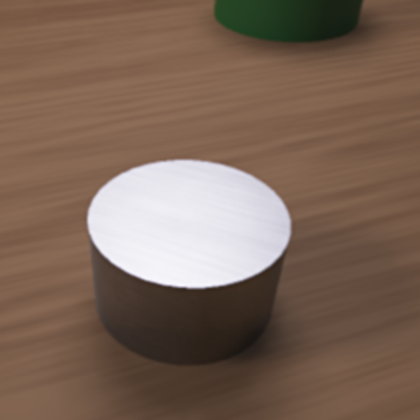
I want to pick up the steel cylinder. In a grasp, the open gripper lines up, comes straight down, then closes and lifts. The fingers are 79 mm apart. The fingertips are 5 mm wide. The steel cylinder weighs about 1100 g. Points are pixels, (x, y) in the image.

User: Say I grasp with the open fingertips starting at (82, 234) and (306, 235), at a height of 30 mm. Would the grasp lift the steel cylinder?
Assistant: Yes.
